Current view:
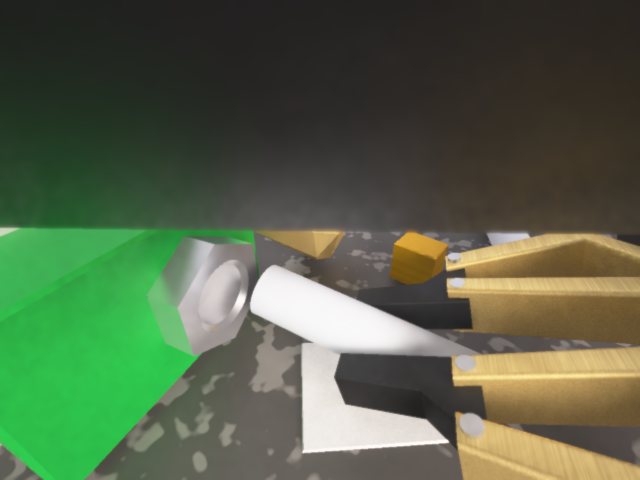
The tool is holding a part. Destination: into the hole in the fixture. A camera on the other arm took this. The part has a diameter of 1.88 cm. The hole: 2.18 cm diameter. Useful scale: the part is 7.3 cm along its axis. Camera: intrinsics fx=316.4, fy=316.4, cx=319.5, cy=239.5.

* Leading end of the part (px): (265, 288)
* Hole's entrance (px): (226, 295)
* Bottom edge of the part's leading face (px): (253, 313)
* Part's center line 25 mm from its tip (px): (327, 317)
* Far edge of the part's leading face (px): (273, 292)
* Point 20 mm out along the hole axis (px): (275, 313)
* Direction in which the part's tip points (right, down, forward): [-0.90, -0.35, 0.26]
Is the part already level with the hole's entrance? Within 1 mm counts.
No
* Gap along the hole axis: 10 mm
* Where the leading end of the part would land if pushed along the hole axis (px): (243, 281)
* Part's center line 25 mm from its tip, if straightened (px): (328, 309)
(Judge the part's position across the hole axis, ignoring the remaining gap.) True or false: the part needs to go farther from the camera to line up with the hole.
False
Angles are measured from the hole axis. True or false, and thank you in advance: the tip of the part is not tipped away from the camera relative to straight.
True
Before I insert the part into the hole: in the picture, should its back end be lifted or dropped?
Lifted
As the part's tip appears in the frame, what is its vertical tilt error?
Tip tilted up
